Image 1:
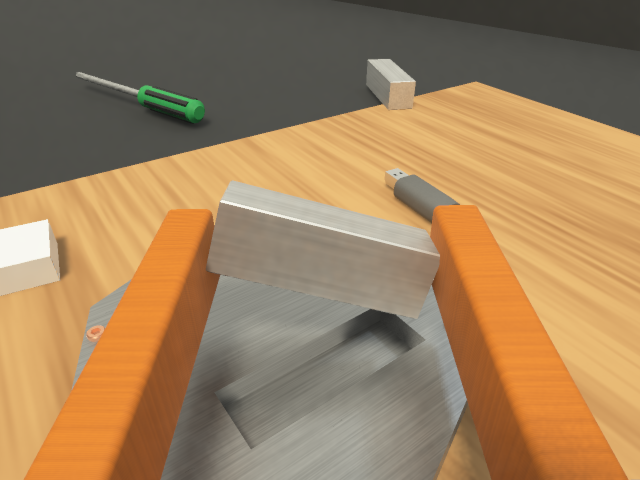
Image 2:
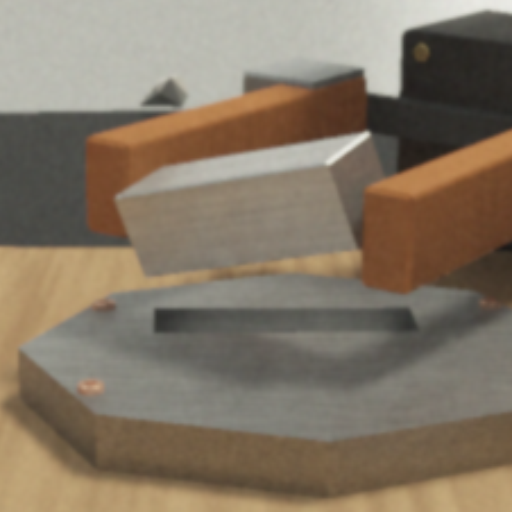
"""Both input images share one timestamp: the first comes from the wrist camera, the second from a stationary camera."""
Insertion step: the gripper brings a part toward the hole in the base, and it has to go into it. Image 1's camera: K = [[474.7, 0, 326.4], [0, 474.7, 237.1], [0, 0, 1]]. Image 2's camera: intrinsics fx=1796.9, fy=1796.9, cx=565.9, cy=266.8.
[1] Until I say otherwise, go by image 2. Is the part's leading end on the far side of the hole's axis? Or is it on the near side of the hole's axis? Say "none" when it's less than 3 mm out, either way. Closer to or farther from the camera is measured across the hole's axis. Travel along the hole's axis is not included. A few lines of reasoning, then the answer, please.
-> Image 2: bottom at (269, 248), hole at (286, 320)
Image 1: bottom at (313, 280), hole at (326, 364)
Let g be the gap along the axis, d the offset away from image 2's camera, and s the offset to the right in image 2
s ≈ -3.9 mm
In image 2 it looks 16.1 mm out along the axis: 0.96 g + 0.28 d = 16.1
In image 1 it looks 23.1 mm out along the axis: 0.64 g - 0.63 d - 0.43 s = 23.1
Solving: g = 20.6 mm, d = -13.1 mm
=> near side
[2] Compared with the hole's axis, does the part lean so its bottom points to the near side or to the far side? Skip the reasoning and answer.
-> far side
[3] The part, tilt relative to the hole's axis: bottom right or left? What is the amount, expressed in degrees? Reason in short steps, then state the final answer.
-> Bottom at (269, 248)
20 mm back along its center line: (239, 165)
If it were straight, that would be at (270, 160)
The difference has a component of 30.9 px left
At about 4.59 px/mm, that's 30.9 / 4.59 = 6.7 mm
Its upper end leans asin(6.7 / 20) = 20° that way, so its bottom points right
=> right, 20°
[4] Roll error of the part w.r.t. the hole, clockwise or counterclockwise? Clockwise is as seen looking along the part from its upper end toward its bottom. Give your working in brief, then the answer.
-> Across its bottom, its midline runs from (170, 261) to (376, 233)
Matched to the hole, that would run from (145, 290) to (392, 206)
So it's rolled about 36° clockwise
=> clockwise
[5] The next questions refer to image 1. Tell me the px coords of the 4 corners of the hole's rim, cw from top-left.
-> (214, 392), (381, 302), (426, 340), (250, 449)
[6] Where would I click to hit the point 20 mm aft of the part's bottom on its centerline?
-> (333, 217)
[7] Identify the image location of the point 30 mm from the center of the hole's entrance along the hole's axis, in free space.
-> (328, 285)
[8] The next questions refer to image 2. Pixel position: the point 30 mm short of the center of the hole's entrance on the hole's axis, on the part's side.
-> (287, 194)
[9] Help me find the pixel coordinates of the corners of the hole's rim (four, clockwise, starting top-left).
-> (154, 308), (409, 307), (419, 331), (152, 333)
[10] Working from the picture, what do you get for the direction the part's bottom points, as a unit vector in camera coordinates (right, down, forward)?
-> [0.28, 0.90, 0.32]
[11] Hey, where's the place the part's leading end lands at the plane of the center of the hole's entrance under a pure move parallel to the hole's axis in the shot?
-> (268, 335)
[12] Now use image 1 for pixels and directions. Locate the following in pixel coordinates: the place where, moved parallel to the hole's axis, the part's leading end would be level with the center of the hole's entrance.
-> (314, 331)
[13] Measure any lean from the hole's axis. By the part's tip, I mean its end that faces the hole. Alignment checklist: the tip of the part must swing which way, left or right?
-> right
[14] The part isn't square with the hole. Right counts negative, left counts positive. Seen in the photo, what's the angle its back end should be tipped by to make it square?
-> 15°
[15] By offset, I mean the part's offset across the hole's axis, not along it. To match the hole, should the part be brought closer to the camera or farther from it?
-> Closer
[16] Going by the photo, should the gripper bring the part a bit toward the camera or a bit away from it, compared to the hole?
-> A bit toward the camera, 12.9 mm.
